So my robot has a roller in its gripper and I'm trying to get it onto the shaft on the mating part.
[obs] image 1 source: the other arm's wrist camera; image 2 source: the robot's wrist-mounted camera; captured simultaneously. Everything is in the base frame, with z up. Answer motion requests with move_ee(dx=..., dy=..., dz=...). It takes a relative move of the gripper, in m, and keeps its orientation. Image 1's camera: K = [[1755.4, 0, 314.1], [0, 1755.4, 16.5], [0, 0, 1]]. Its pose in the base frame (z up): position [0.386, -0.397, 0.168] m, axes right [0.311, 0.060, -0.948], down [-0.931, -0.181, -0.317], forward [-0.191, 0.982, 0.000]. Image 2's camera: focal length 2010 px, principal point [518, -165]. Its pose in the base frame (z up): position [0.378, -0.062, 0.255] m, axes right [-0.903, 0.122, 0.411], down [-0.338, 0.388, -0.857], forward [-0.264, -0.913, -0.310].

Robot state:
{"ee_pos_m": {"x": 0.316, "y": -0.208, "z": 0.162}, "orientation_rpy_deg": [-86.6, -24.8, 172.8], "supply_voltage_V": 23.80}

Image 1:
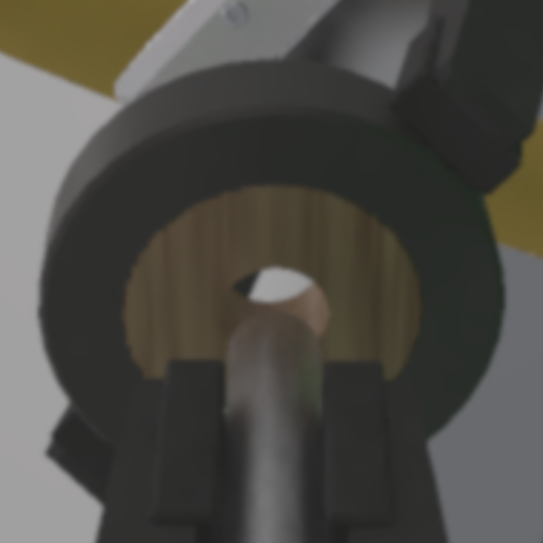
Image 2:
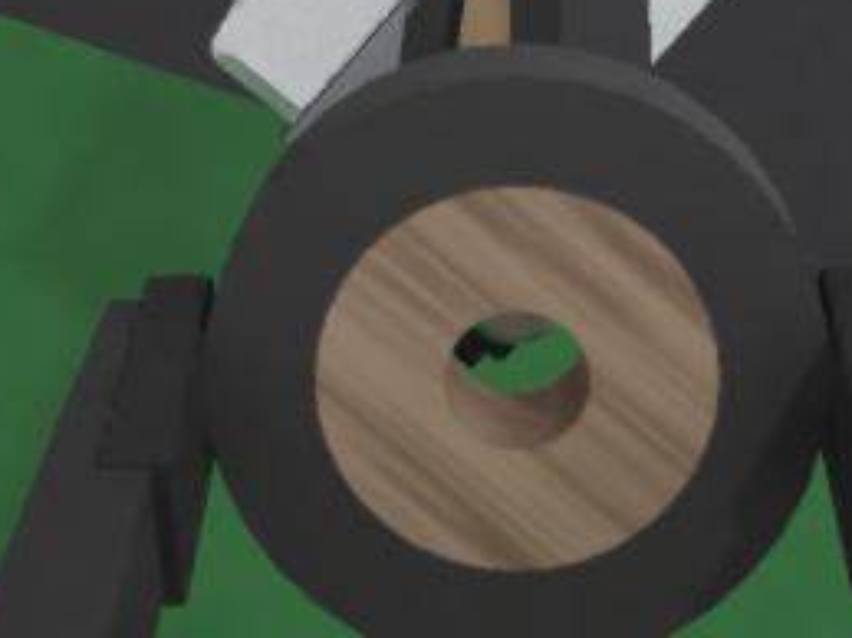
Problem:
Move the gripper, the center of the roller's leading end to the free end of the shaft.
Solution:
move_ee(dx=-0.001, dy=-0.006, dz=-0.001)
